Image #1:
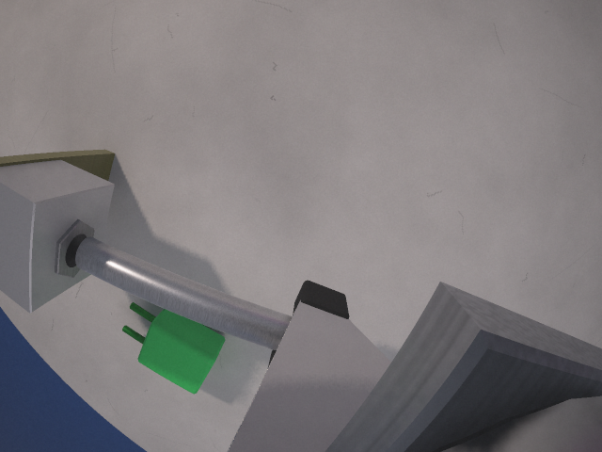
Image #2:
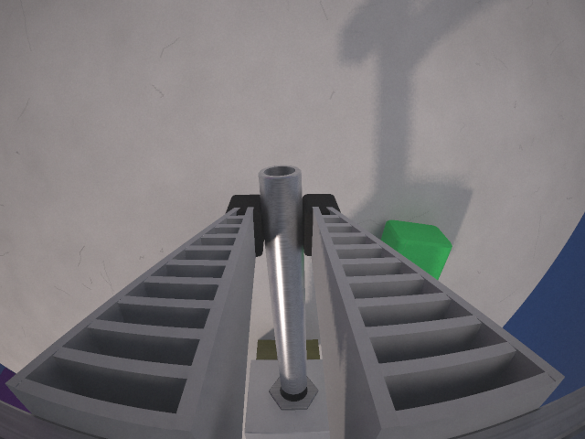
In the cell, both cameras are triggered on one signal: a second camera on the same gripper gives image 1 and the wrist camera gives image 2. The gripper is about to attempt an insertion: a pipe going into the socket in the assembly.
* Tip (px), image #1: [85, 252]
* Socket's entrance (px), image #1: [76, 250]
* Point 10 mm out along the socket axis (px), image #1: [96, 261]
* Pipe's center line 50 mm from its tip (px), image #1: [204, 305]
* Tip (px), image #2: [293, 383]
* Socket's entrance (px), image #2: [293, 390]
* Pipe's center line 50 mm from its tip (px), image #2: [288, 310]
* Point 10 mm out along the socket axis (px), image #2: [294, 379]
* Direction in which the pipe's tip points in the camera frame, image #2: [0.05, 0.89, 0.45]
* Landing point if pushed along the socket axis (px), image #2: [293, 387]
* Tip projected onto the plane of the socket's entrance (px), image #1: [79, 249]

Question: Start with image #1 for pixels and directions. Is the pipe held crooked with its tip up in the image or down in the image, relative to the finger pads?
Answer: Down

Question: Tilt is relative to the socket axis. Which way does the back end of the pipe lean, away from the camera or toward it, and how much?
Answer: Toward the camera, 2 degrees.

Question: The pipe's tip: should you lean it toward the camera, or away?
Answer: toward

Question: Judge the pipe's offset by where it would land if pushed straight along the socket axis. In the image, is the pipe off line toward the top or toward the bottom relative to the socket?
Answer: Toward the top

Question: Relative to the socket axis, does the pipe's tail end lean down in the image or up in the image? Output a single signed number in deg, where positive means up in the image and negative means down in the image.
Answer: 2

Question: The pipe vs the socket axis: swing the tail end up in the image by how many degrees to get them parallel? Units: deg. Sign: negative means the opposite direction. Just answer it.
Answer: -2

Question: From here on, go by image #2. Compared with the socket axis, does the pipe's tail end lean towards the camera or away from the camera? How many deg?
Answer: 0°
